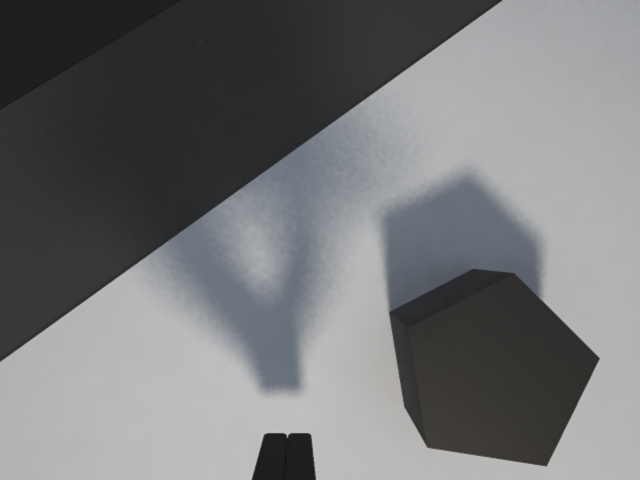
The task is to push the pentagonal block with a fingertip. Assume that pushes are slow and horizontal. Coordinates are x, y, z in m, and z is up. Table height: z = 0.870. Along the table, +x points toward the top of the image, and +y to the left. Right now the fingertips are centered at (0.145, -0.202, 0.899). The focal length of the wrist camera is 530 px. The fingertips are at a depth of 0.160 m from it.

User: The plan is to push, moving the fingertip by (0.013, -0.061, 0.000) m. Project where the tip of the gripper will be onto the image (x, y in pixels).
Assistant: (488, 415)

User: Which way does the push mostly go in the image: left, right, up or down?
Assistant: right

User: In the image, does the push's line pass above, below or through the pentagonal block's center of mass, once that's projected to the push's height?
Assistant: Below it

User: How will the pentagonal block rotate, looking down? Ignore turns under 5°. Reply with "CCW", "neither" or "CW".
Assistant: CCW
